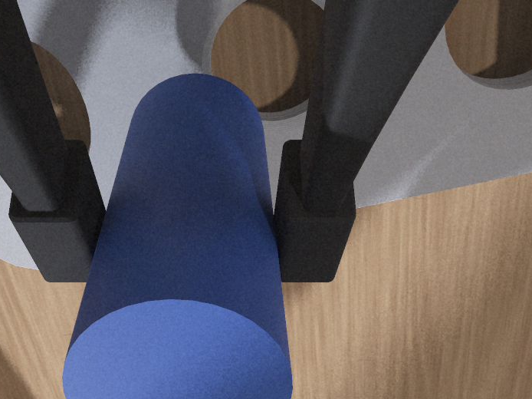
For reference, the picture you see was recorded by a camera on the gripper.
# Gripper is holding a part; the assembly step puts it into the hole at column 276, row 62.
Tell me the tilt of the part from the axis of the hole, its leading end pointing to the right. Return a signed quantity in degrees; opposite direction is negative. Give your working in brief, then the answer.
Leading end at [196, 139]
50 mm back along its center line: [186, 280]
If it were straight, that would be at [209, 278]
The difference has a component of 23.0 px to the left
At about 6.6 px/mm, that's 23.0 / 6.6 = 3.5 mm
Its rear end leans asin(3.5 / 50) = 4° that way, so its leading end points to the right
So: 4
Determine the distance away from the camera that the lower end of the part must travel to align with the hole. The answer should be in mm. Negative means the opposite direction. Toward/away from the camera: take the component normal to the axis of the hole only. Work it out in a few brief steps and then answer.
Leading end at [196, 139], hole at [276, 62]
Gap along the axis ≈ 13.3 mm
Pushed straight in, it lands at [194, 114]
Its miss has a component of 30.0 px further from the camera
Scale that way ≈ 4.35 px/mm
Offset = 30.0 / 4.35 = 6.9 mm
So: -6.9
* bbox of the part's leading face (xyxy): [130, 73, 264, 198]
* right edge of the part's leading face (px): [262, 125]
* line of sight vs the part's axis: 25°
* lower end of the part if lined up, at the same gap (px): [285, 84]
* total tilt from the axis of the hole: 4°
